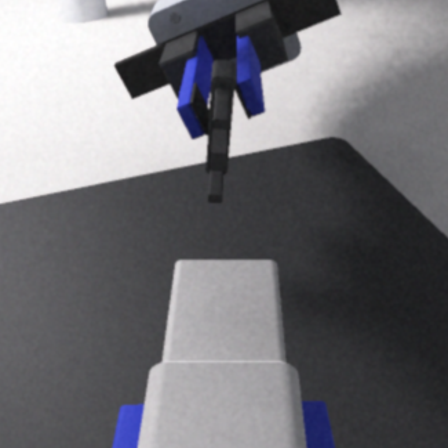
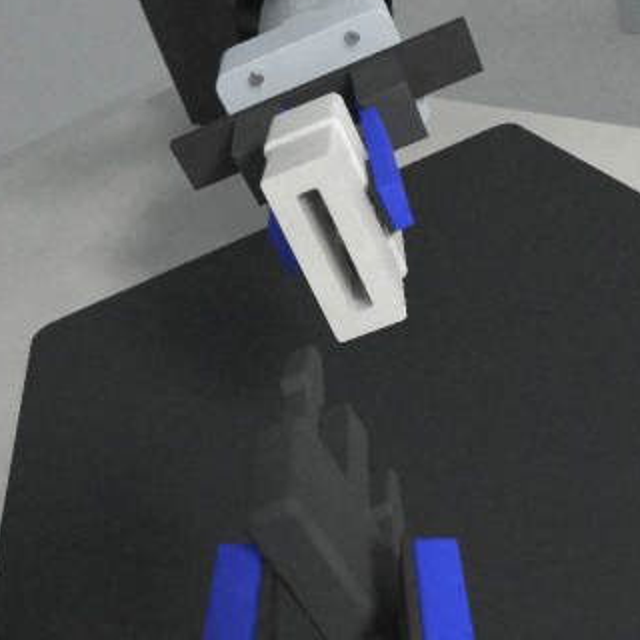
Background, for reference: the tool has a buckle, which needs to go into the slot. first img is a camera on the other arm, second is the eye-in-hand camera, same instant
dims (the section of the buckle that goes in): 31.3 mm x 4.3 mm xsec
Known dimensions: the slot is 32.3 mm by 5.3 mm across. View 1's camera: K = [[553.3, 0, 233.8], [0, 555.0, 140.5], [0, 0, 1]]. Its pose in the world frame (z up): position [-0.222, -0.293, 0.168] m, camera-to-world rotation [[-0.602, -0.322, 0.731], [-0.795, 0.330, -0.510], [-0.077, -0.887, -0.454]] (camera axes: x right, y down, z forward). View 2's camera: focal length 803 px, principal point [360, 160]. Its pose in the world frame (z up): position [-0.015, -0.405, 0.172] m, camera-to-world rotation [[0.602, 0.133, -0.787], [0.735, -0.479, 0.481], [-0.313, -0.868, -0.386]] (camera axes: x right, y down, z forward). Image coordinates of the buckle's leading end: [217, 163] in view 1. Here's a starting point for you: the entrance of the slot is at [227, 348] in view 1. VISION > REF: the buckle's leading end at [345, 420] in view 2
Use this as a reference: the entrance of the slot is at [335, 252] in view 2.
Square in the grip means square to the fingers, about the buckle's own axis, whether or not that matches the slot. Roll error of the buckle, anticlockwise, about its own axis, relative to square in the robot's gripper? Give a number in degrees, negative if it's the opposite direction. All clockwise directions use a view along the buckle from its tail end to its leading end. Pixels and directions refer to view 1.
28

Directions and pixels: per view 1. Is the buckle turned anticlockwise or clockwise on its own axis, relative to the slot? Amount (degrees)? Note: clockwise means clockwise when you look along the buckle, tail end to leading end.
4° anticlockwise

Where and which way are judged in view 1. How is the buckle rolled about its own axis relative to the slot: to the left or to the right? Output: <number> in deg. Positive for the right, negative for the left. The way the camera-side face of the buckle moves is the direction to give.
4

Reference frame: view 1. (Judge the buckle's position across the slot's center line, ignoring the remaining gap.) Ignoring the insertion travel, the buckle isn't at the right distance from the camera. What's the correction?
Move it farther from the camera.

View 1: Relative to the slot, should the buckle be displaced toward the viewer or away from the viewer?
Away from the viewer

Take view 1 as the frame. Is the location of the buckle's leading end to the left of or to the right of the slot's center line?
left
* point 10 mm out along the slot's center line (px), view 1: [227, 308]
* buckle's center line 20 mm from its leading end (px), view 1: [219, 128]
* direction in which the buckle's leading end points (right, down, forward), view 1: [0.00, 0.50, -0.86]
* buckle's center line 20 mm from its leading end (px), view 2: [344, 523]
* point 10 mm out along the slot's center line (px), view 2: [335, 274]
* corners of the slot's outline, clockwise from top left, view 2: [295, 195], [317, 186], [374, 306], [353, 314]
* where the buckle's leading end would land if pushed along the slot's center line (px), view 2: [346, 239]
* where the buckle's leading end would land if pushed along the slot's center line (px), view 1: [208, 341]
